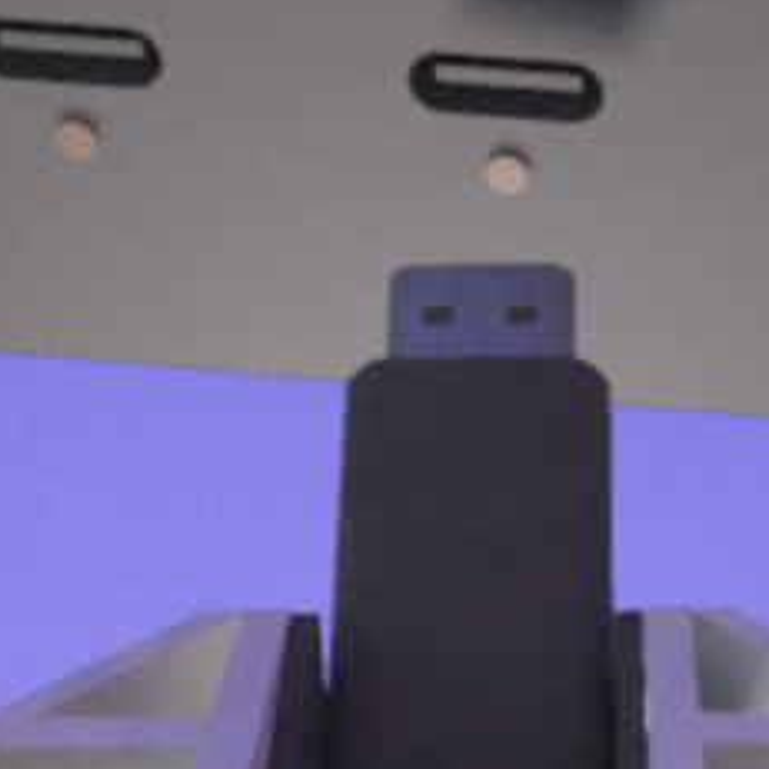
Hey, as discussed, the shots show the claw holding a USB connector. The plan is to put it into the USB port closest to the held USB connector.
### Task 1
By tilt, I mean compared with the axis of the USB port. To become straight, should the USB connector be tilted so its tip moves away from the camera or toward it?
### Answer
It should be tilted so its tip moves away from the camera.
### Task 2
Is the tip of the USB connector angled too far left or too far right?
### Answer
Too far left
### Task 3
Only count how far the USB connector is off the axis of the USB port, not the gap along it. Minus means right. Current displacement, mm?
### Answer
-1.2 mm
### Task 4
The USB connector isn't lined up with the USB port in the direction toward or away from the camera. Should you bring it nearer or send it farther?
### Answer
Nearer
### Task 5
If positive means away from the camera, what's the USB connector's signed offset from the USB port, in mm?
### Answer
+4.8 mm
